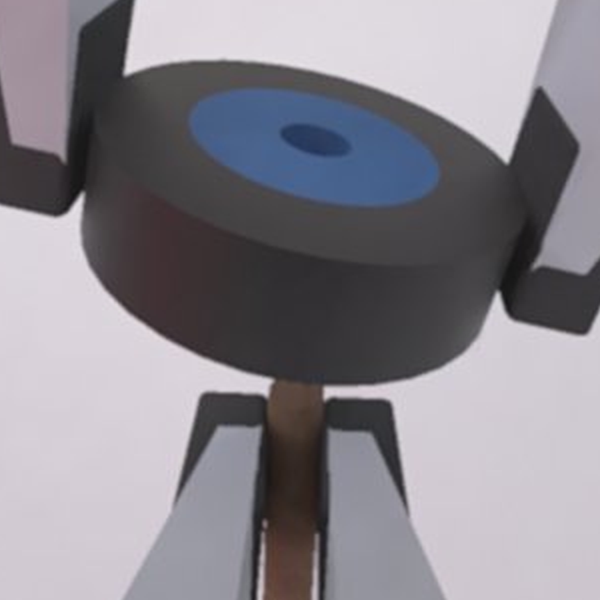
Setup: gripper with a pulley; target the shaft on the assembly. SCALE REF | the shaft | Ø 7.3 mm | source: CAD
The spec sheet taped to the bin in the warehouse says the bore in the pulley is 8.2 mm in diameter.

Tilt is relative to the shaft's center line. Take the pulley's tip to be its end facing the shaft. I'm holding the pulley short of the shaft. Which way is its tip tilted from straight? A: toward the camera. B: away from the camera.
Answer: B

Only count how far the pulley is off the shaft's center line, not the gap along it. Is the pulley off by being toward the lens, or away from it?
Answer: Toward the lens, 2.6 mm.

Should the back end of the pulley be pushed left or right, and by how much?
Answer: Left, 10°

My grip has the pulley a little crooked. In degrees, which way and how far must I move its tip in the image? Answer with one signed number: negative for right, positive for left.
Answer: -10°

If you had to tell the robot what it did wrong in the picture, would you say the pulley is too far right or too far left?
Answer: I'd say it's too far left.
